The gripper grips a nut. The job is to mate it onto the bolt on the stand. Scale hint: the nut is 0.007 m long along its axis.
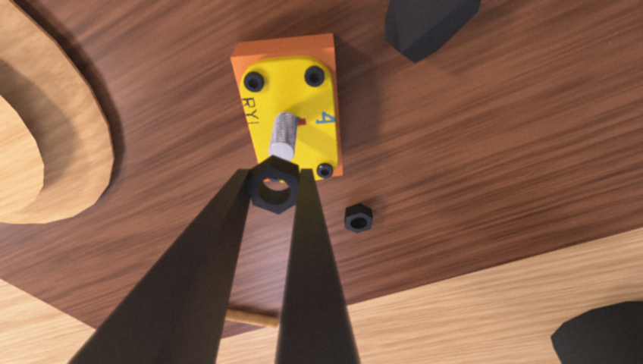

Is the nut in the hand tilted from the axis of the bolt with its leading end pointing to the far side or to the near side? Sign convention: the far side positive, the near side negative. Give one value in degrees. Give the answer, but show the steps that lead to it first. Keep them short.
If it were straight, the nut would be seen about 40° from end-on
It's seen about 33° from end-on
Its back end leans 40 - 33 = 7° to the near side, so its leading end points to the far side
Final answer: 7
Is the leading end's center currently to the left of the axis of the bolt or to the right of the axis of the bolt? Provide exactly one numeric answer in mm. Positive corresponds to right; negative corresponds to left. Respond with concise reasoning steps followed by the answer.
Leading end at (277, 177), bolt at (281, 153)
Gap along the axis ≈ 11.9 mm
Pushed straight on, it lands at (281, 152)
Its miss has a component of 0.4 px left
Scale that way ≈ 3.37 px/mm
Offset = 0.4 / 3.37 = 0.1 mm
Final answer: -0.1
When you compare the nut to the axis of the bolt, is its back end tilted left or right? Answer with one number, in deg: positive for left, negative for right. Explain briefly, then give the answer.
Leading end at (277, 177)
10 mm back along its center line: (272, 199)
If it were straight, that would be at (273, 203)
The difference has a component of 1.4 px left
At about 4.05 px/mm, that's 1.4 / 4.05 = 0.3 mm
Its back end leans asin(0.3 / 10) = 2° that way, so its leading end points right
Final answer: 2
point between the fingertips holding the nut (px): (276, 177)
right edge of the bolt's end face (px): (294, 155)
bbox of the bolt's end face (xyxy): [268, 142, 294, 163]
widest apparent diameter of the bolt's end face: 26 px
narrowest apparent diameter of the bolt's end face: 21 px
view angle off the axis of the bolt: 36°
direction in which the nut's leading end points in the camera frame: [0.01, -0.54, 0.84]
